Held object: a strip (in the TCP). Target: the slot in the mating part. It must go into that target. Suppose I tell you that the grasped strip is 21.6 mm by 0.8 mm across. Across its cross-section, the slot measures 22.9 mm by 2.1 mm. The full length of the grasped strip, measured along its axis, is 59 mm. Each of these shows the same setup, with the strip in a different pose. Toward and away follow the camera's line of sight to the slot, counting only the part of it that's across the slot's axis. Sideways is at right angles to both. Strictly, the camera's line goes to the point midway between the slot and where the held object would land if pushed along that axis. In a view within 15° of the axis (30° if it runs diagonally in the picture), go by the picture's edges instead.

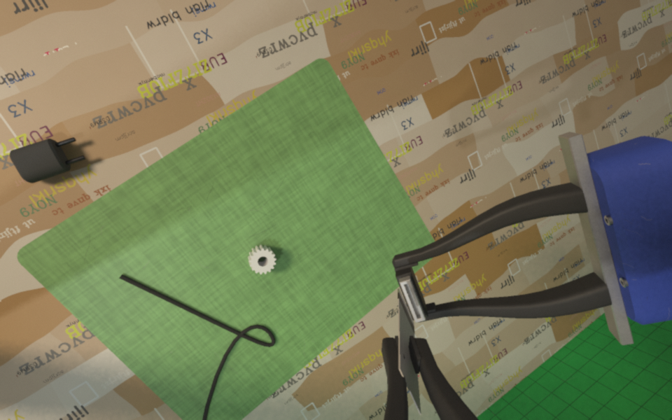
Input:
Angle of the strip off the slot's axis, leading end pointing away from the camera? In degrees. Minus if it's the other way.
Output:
-1

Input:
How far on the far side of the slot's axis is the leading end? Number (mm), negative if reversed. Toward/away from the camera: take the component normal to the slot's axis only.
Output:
-4.9

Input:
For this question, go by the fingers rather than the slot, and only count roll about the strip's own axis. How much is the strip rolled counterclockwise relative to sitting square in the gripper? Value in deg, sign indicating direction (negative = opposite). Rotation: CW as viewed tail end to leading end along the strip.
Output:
26

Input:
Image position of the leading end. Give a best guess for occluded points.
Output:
(405, 305)

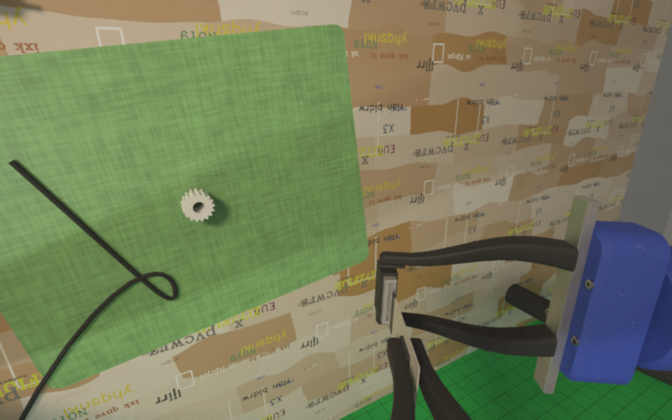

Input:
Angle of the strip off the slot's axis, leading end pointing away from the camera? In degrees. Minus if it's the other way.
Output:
0

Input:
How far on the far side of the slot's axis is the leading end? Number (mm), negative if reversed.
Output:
0.0

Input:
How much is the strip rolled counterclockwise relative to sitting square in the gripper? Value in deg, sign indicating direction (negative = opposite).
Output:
0

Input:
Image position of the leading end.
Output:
(390, 306)

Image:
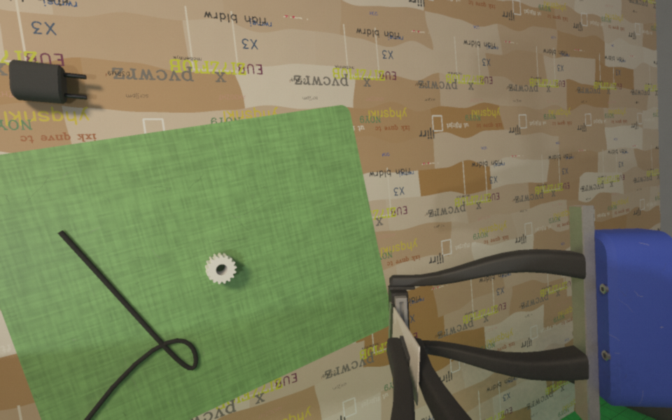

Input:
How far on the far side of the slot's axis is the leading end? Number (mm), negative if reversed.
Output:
-3.8

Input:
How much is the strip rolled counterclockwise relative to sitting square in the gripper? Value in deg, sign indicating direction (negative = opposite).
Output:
0

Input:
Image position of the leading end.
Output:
(389, 321)

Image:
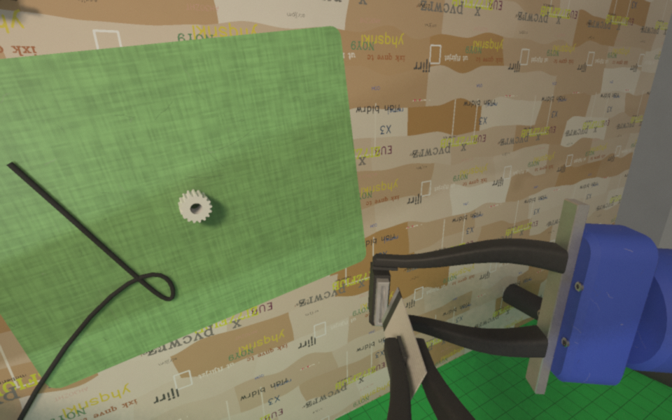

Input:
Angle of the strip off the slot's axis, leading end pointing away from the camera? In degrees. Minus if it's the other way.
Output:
-2

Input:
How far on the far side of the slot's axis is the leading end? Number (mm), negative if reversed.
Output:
-2.4

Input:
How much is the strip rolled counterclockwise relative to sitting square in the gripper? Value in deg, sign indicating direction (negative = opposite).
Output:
-19

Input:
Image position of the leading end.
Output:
(390, 303)

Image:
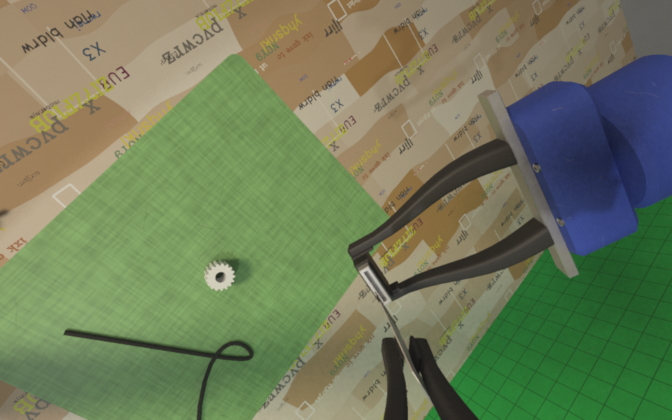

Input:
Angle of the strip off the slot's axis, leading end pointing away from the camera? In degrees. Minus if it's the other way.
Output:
1

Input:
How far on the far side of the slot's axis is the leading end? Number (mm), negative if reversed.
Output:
5.4

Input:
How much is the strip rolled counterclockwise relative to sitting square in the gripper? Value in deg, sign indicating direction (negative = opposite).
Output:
32

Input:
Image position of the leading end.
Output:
(384, 306)

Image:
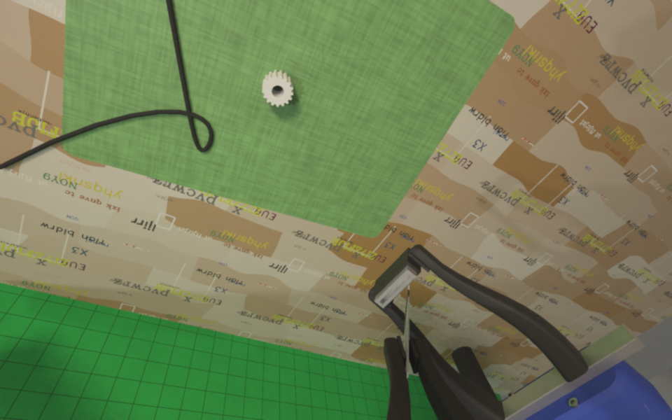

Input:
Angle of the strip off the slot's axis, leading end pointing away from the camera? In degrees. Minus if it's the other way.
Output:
-1

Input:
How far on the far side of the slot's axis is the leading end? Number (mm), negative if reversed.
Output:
6.5

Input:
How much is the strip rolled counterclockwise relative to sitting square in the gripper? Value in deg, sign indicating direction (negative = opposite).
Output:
1

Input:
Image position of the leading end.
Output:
(406, 302)

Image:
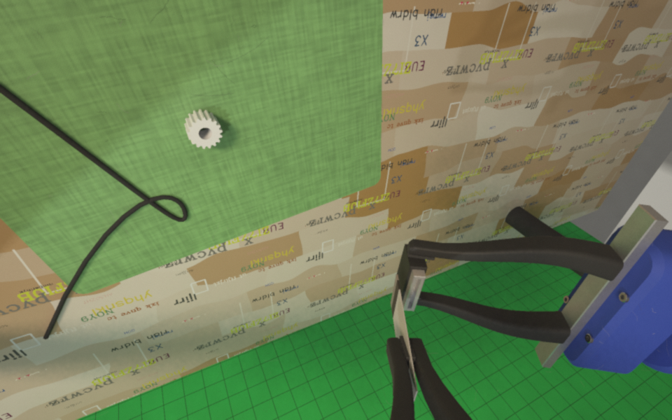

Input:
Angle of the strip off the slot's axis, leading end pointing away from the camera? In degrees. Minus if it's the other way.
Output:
0

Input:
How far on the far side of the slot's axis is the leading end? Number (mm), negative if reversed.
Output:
-7.8

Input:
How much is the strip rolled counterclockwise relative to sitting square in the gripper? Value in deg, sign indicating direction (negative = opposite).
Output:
0

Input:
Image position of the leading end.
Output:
(394, 289)

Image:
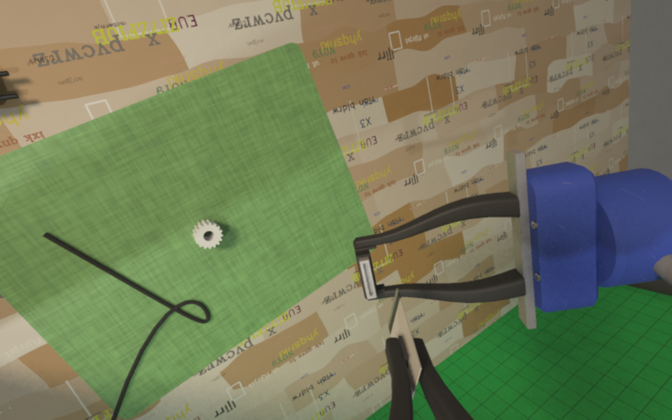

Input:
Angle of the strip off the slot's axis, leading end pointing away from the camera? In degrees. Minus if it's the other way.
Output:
1

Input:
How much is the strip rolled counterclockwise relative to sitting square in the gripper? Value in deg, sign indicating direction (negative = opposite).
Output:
-9

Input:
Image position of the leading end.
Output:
(393, 306)
